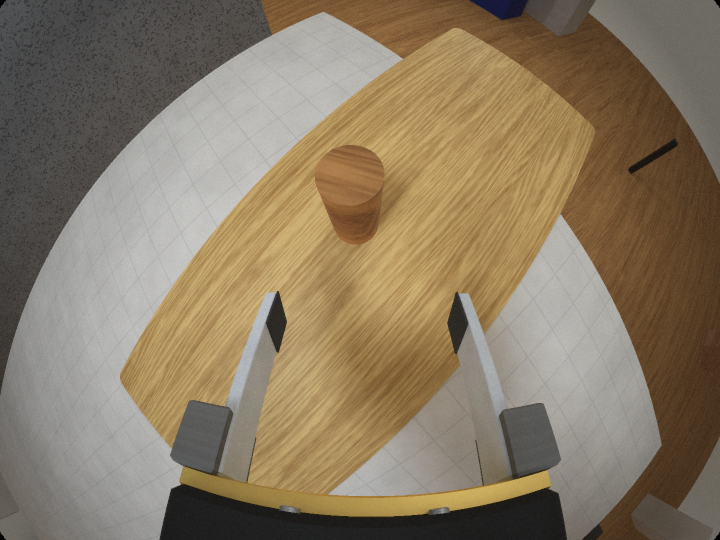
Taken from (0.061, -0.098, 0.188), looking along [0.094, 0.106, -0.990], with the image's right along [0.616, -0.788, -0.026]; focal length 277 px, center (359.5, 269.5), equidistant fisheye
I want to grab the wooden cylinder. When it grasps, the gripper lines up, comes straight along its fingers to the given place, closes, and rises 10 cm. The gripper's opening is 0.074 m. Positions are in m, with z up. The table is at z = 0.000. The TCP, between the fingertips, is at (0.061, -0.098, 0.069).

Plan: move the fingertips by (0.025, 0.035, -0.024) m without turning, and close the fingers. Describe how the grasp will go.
A finger catches its edge, and pushes it aside.

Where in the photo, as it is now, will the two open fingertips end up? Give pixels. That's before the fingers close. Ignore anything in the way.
(278, 232) and (413, 232)

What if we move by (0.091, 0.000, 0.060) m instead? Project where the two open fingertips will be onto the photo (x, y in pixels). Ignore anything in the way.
(427, 66) and (601, 109)

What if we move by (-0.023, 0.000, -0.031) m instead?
(275, 338) and (409, 341)

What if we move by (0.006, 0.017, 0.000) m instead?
(264, 273) and (429, 274)

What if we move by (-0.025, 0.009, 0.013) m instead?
(224, 338) and (405, 345)

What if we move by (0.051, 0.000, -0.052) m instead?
(357, 244) and (469, 246)

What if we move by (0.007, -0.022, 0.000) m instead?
(330, 327) and (493, 324)

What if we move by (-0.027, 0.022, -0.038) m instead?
(248, 319) and (372, 323)

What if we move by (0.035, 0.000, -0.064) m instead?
(344, 266) and (452, 266)
